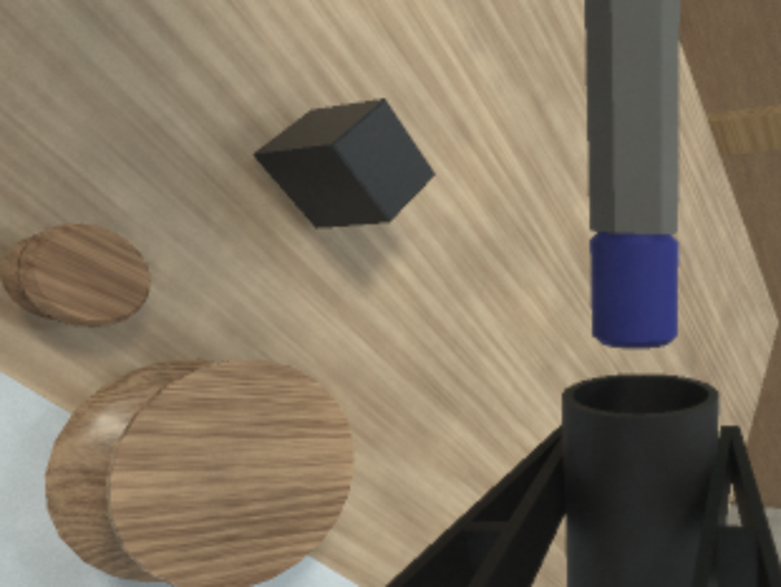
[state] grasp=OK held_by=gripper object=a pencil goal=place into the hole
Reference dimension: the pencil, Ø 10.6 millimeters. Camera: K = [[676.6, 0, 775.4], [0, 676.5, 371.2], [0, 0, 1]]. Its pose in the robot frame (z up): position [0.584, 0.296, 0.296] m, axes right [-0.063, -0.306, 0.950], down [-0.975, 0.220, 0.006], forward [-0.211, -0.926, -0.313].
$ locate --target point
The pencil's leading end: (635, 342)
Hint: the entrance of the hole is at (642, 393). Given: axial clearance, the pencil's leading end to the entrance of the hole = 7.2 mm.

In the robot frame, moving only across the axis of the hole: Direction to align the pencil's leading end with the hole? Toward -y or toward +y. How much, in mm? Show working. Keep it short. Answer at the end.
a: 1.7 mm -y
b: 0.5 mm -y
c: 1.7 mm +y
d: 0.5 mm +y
Move to the right ≈ 0.9 mm, along [-0.10, -0.48, 0.87]
Move further from the camera ≈ 1.4 mm, along [0.06, -0.88, -0.48]
y: 0.9 × -0.48 + 1.4 × -0.88 = -1.7 mm
Answer: a
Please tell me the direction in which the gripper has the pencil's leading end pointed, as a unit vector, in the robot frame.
[-0.99, 0.01, -0.10]
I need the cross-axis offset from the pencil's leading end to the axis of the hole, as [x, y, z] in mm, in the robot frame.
[0.0, -1.7, 0.1]
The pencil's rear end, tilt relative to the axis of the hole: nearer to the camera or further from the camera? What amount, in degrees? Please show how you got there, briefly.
Leading end at (635, 342)
30 mm back along its center line: (633, 88)
If it were straight, that would be at (635, 88)
The difference has a component of 0.7 px further from the camera
At about 1.26 px/mm, that's 0.7 / 1.26 = 0.6 mm
Its rear end leans asin(0.6 / 30) = 1° that way, so its leading end points nearer to the camera
Answer: Further, 1°
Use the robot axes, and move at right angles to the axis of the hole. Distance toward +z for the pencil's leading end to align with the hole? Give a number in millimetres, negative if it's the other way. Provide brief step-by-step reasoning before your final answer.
Move to the right ≈ 0.9 mm, along [-0.10, -0.48, 0.87]
Move further from the camera ≈ 1.4 mm, along [0.06, -0.88, -0.48]
z: 0.9 × 0.87 + 1.4 × -0.48 = 0.1 mm
Answer: 0.1
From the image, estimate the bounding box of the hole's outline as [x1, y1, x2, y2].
[572, 376, 708, 413]
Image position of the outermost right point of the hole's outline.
(708, 392)
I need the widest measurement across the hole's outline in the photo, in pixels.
136 px
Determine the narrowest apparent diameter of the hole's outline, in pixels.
38 px
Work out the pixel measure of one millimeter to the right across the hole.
7.8
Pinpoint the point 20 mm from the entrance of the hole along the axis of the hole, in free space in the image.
(642, 238)
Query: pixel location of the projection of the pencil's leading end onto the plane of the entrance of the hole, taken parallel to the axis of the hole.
(635, 396)
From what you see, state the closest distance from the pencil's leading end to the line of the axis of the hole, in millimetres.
1.7 mm
